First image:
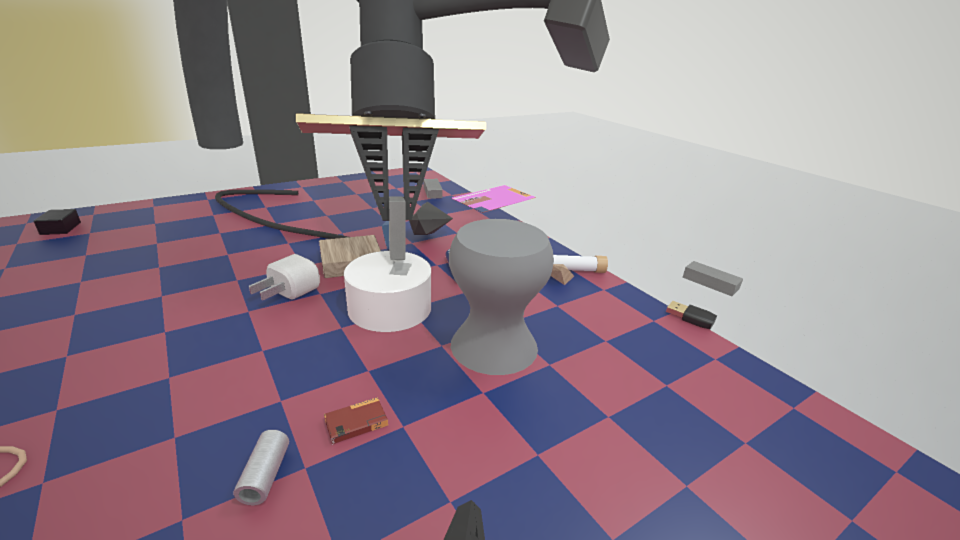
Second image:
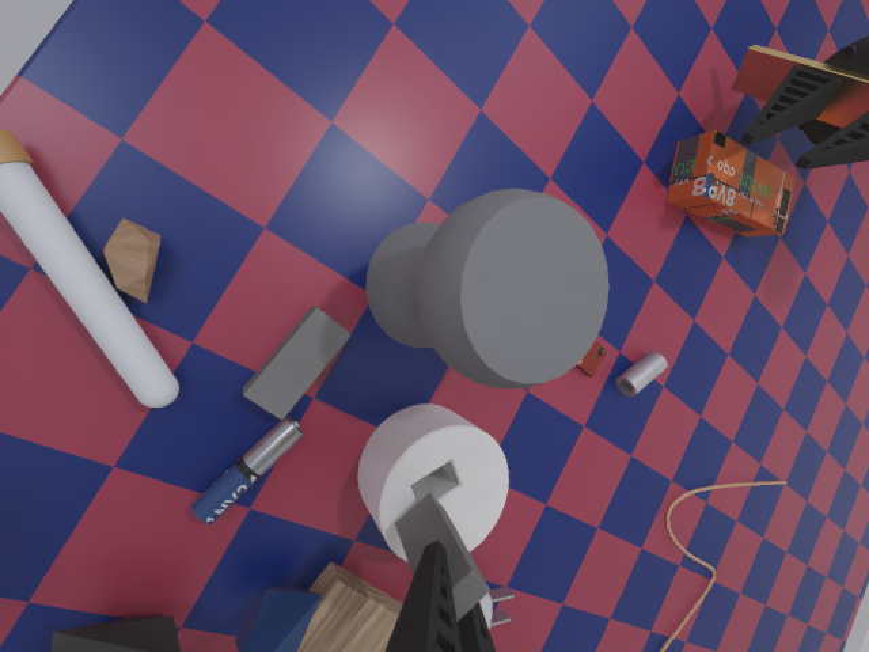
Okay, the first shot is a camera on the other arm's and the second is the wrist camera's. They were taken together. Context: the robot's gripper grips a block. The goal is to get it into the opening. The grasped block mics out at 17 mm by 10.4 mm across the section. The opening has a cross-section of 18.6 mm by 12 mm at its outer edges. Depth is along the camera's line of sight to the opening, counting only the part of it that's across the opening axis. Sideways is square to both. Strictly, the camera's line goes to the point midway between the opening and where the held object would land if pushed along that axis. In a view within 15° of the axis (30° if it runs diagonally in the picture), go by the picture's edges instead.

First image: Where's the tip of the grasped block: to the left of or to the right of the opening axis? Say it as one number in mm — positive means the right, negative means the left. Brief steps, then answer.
Leading end at [397, 256], opening at [400, 267]
Gap along the axis ≈ 3.2 mm
Pushed straight in, it lands at [397, 260]
Its miss has a component of 2.6 px to the left
Scale that way ≈ 1.44 px/mm
Offset = 2.6 / 1.44 = 1.8 mm
Answer: -1.8
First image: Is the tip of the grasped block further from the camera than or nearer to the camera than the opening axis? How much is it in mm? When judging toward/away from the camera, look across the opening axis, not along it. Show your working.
The first image: leading end at [397, 256], opening at [400, 267]
The second image: leading end at [420, 515], opening at [436, 486]
Let g be the gap along the axis, d the offset away from the first image's camera, and s the offset to the right in the first image
s ≈ -1.8 mm
In the first image it looks 8.4 mm out along the axis: 0.88 g + 0.48 d = 8.4
In the second image it looks -11.9 mm across the axis (right is positive): -1.0 d + 0.07 s = -11.9
Solving: g = 3.1 mm, d = 11.8 mm
Answer: further, 11.8 mm
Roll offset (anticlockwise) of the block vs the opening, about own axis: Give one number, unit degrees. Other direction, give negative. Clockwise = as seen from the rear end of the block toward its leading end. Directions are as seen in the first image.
16
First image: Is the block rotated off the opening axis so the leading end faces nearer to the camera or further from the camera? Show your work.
If it were straight, the block would be seen about 63° from end-on
It's seen about 71° from end-on
Its rear end leans 71 - 63 = 8° further from the camera, so its leading end points nearer to the camera
Answer: nearer
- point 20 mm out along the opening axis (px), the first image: [399, 241]
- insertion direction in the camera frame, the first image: [-0.05, 0.88, 0.48]
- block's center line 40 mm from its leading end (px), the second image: [457, 599]
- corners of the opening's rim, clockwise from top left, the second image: [411, 486], [451, 461], [460, 485], [421, 511]
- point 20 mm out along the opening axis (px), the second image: [461, 512]
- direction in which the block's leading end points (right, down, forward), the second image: [-0.31, -0.18, 0.94]
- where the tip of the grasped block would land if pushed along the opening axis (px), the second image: [416, 511]
